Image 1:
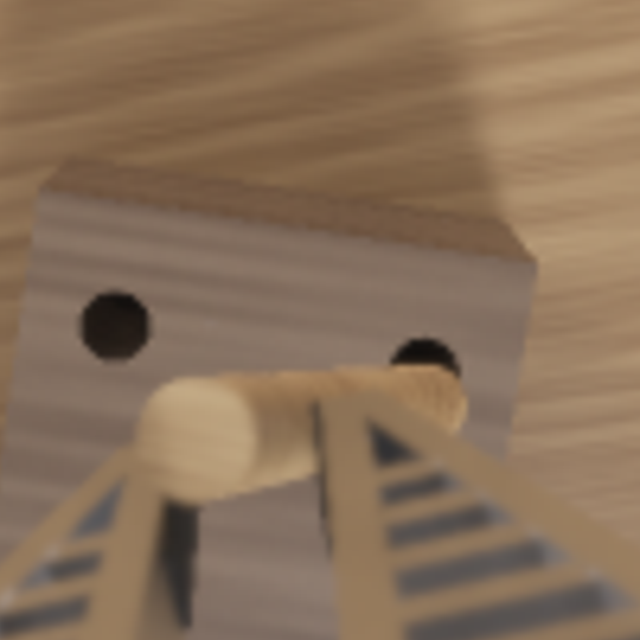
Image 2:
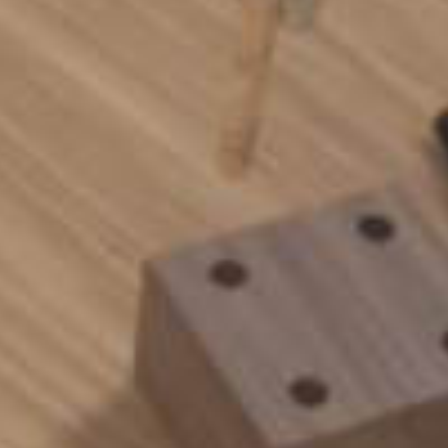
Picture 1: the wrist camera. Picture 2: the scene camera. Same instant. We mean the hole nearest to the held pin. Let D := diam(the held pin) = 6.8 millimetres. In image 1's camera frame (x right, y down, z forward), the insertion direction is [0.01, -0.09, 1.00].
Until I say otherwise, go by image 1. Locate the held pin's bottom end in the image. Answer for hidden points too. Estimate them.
(427, 403)

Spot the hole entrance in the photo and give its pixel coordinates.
(424, 373)

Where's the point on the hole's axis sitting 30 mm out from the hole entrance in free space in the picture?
(446, 442)

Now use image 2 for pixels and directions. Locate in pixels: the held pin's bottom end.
(232, 164)

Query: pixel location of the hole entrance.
(228, 274)

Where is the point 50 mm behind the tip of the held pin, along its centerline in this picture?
(256, 26)

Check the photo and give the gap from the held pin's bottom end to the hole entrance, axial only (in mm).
32 mm

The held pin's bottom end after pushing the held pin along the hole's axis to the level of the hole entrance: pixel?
(216, 287)

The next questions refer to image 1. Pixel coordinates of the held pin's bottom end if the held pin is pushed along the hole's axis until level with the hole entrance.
(406, 334)

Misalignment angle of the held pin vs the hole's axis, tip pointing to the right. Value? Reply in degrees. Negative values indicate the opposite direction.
14

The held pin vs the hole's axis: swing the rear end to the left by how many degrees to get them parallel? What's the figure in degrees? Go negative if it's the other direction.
-14

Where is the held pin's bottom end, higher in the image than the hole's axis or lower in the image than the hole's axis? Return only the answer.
higher

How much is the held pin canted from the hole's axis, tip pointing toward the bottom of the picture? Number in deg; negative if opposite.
10

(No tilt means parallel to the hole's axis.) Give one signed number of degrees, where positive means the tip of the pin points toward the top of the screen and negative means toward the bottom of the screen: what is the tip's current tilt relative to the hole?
-10

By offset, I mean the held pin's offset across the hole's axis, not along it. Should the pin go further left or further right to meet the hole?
right

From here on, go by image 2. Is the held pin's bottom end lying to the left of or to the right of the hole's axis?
left

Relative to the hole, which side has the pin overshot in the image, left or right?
Left

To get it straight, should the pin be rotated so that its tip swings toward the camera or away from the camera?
Toward the camera
